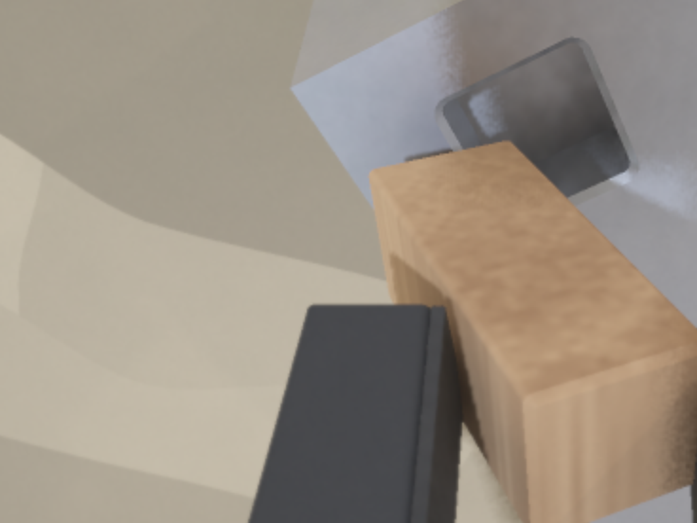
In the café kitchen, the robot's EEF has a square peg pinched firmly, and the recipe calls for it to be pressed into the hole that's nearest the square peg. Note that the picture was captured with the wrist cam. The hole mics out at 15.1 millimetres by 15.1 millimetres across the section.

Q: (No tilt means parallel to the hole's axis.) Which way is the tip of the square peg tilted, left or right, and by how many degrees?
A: Left, 19 degrees
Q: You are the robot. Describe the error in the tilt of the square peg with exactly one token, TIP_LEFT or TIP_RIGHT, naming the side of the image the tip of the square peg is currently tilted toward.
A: TIP_LEFT
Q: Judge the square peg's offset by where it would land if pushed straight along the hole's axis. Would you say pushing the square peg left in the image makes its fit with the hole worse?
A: Yes
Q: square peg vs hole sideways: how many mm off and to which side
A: 10.1 mm, left
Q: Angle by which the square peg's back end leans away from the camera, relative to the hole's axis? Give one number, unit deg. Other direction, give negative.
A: -1
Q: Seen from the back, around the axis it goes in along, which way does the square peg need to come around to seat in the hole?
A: Counterclockwise
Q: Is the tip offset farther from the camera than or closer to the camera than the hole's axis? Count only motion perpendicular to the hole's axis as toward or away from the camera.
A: farther
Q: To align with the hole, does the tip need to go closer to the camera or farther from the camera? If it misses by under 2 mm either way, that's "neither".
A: closer
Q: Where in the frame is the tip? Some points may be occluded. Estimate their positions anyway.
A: (447,219)
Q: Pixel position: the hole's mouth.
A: (540,142)
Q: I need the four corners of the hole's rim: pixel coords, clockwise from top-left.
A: (438,110), (578,42), (634,171), (506,229)
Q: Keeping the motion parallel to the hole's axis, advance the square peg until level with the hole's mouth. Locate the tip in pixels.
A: (446,185)
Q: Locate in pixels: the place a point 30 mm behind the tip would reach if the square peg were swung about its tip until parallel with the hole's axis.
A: (453,428)
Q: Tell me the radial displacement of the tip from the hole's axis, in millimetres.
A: 10.8 mm
